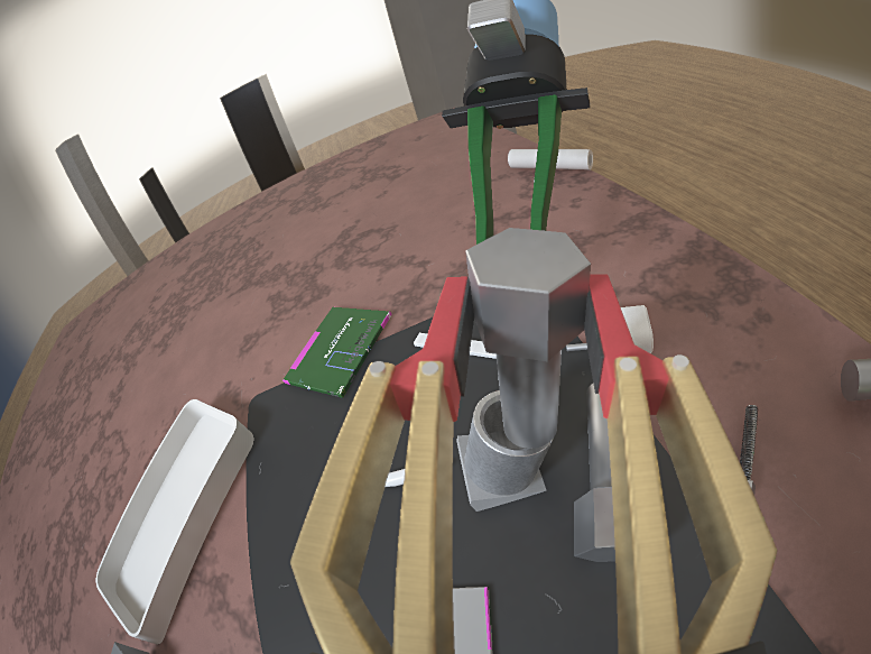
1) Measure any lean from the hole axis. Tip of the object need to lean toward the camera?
Yes
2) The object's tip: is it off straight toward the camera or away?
Away, by 5°.
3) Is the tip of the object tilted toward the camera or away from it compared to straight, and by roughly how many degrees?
Away from the camera, 5°
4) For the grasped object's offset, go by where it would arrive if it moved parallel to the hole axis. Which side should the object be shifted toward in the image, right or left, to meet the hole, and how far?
Left, 7.8 mm
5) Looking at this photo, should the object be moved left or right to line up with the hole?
It should be moved left.
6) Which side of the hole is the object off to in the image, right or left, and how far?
Right, 7.8 mm
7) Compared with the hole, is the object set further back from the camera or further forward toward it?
Further forward
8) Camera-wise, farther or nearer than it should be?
Nearer
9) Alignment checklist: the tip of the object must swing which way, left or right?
left
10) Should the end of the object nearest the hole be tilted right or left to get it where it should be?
left
